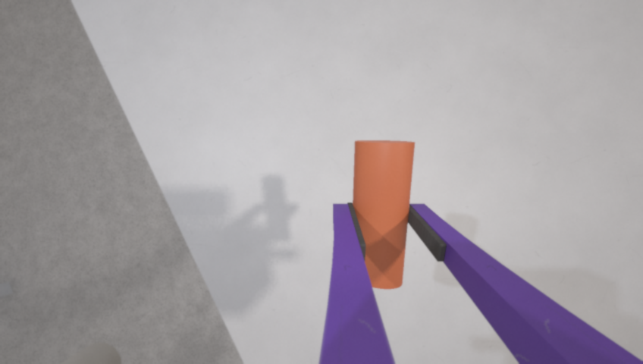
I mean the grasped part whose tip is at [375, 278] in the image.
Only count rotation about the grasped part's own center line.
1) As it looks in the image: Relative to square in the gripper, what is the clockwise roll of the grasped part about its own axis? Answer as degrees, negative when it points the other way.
18

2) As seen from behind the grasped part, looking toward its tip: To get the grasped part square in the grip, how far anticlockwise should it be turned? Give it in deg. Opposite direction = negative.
18
